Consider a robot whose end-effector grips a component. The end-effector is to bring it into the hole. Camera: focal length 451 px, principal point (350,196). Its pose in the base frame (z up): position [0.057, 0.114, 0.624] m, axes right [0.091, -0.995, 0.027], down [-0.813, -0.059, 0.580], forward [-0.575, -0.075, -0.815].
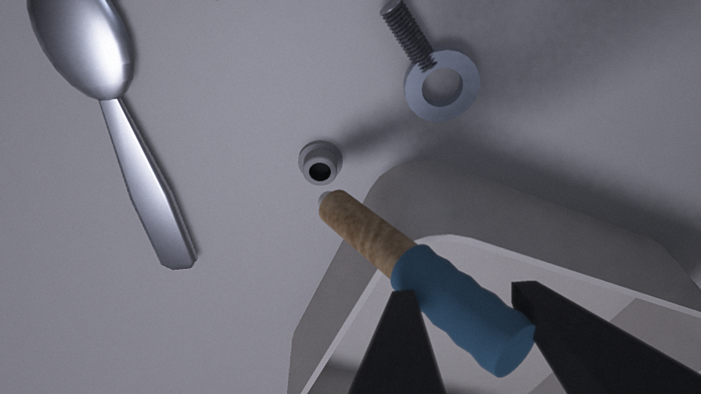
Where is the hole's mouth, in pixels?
(319,172)

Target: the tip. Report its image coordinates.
(326,199)

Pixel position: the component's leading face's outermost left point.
(317,202)

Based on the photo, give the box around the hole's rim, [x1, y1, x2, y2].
[309, 163, 330, 180]

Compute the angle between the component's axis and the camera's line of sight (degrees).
43

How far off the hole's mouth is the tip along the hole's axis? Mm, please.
14 mm

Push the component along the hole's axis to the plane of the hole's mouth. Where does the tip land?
(326,176)

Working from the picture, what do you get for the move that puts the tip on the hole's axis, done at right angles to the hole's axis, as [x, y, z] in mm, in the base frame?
[1.7, 2.6, 0.0]

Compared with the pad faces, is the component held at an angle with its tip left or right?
Left

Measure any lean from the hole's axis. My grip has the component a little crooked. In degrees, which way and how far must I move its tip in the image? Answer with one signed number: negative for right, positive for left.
-33°

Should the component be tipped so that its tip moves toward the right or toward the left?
Its tip should move toward the right.

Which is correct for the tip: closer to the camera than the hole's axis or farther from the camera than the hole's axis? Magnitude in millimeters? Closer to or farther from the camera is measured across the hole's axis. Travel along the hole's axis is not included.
2 mm farther

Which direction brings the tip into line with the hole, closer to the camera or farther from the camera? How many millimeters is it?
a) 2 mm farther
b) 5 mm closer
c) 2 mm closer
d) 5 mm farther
c

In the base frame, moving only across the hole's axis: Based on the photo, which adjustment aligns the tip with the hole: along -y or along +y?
+y

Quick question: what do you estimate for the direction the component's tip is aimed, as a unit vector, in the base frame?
[-0.12, 0.54, -0.84]

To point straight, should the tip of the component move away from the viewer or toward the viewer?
toward

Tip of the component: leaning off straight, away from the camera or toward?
Away

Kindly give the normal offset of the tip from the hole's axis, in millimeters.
3
